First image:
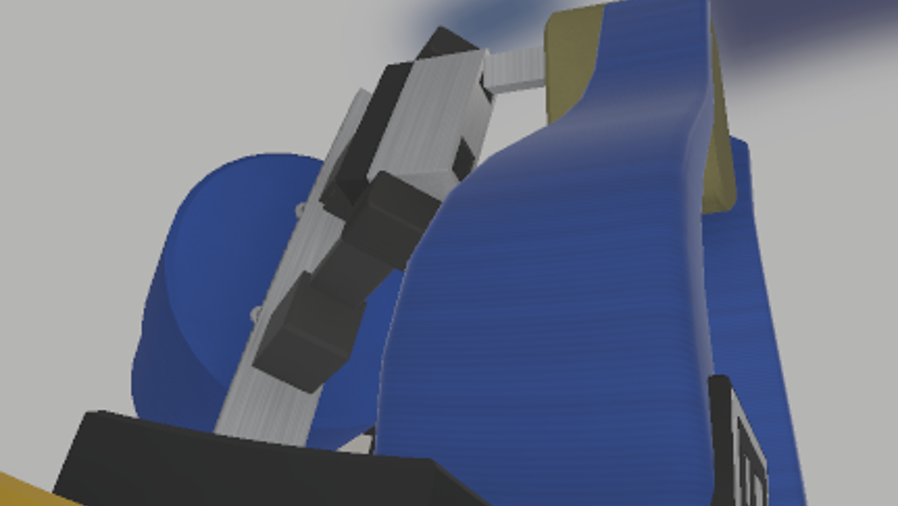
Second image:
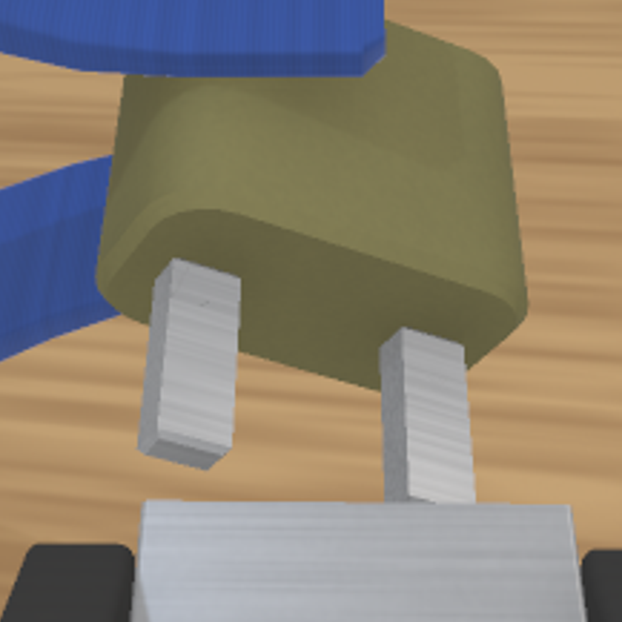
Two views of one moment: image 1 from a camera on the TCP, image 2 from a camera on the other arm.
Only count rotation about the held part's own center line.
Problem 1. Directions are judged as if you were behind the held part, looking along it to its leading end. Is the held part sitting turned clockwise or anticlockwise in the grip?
Anticlockwise
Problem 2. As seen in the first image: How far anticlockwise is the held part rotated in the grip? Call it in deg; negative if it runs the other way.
29
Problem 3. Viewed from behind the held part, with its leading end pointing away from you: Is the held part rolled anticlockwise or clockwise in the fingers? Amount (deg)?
29° anticlockwise
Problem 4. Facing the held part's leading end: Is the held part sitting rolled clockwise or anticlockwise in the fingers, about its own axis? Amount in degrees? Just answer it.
29° clockwise
